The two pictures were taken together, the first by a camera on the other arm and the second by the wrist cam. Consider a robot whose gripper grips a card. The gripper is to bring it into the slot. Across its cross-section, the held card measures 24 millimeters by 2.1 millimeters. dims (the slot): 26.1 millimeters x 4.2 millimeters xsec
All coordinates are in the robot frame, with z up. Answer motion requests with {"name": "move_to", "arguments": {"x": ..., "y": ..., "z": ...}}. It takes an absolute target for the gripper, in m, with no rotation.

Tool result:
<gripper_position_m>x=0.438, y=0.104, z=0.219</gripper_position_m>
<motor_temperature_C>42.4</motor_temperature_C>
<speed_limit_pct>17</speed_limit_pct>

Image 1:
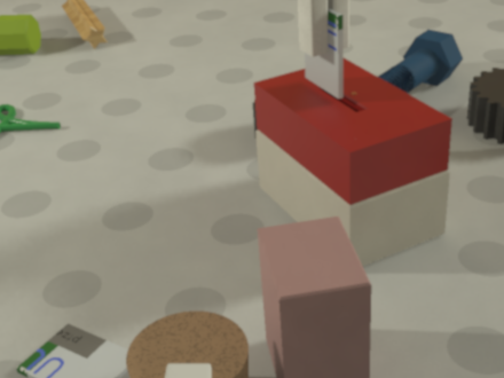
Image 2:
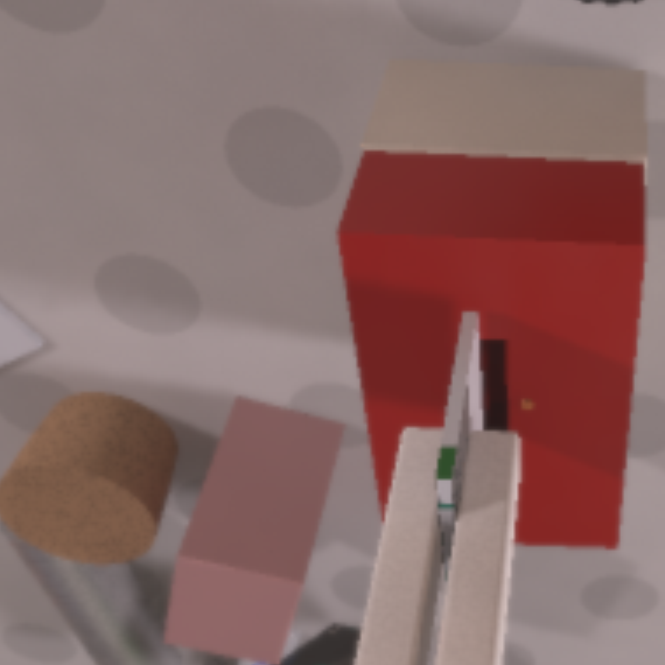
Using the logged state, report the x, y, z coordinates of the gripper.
x=0.438, y=0.104, z=0.219
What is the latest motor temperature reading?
42.4 C
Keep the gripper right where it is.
{"name": "move_to", "arguments": {"x": 0.438, "y": 0.104, "z": 0.219}}
